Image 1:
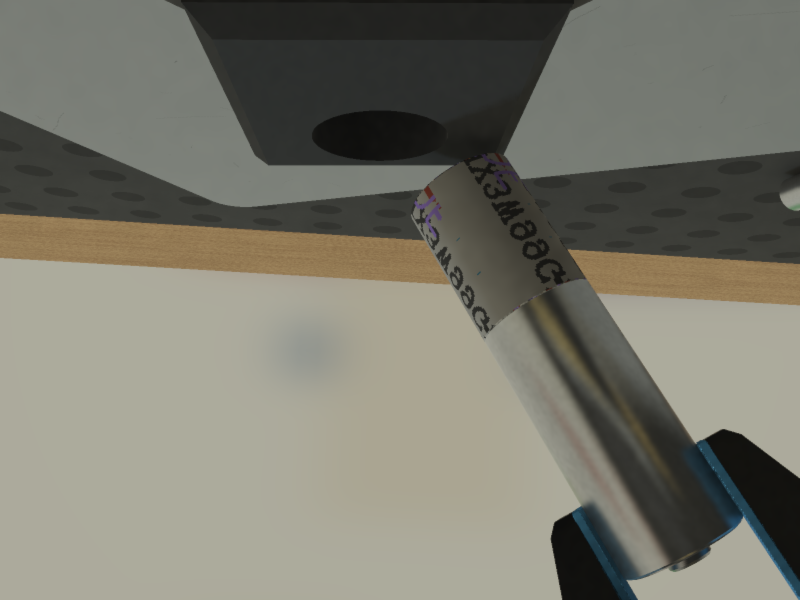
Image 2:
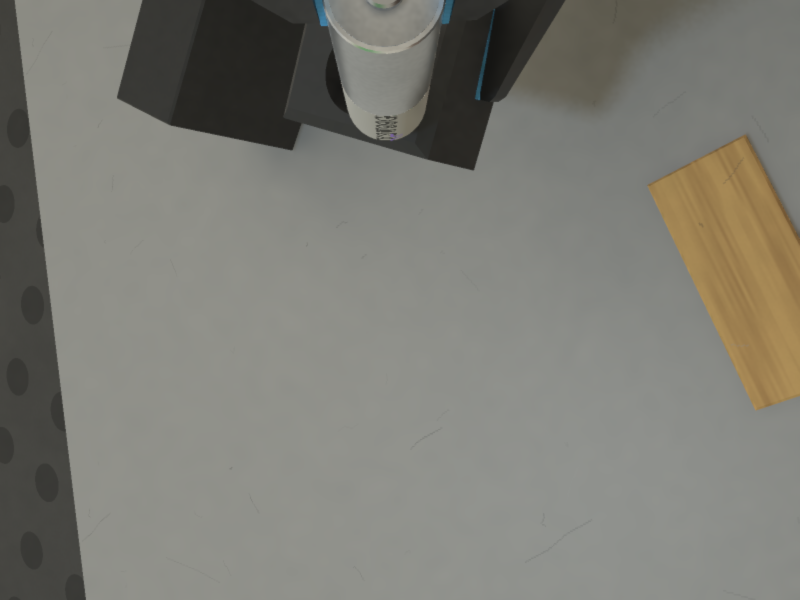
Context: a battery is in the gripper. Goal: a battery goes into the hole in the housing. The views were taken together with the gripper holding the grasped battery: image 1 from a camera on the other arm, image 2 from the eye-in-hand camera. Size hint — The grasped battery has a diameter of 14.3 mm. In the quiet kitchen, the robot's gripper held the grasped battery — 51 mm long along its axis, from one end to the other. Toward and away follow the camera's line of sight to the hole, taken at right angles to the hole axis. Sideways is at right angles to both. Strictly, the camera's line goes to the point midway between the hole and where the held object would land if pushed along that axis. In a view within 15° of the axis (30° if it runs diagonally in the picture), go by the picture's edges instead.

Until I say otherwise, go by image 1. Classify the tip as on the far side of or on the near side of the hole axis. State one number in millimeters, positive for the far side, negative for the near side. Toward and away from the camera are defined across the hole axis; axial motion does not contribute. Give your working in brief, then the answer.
Image 1: tip at (458, 188), hole at (380, 137)
Image 2: tip at (386, 101), hole at (362, 71)
Let g be the gap along the axis, d the offset away from image 1's camera, and s the offset to the right in image 1
s ≈ 9.8 mm
In image 1 it looks 6.3 mm out along the axis: 0.93 g + 0.36 d - 0.02 s = 6.3
In image 2 it looks 3.3 mm across the axis (down is positive): 0.99 d - 0.17 s = 3.3
Solving: g = 5.0 mm, d = 5.0 mm
Answer: 5.0
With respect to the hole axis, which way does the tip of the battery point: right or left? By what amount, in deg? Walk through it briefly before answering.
Tip at (458, 188)
50 mm back along its center line: (684, 550)
If it were straight, that would be at (468, 595)
The difference has a component of 203.7 px right
At about 8.9 px/mm, that's 203.7 / 8.9 = 22.9 mm
Its back end leans asin(22.9 / 50) = 27° that way, so its tip points left
Answer: 27 degrees left
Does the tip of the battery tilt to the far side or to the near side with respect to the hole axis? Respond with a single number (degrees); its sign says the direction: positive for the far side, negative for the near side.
11
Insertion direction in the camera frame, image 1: [-0.01, -0.99, 0.16]
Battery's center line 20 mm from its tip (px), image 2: (385, 68)
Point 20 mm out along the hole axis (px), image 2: (299, 46)
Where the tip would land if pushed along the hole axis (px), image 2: (400, 106)
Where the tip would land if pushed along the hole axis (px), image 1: (457, 150)
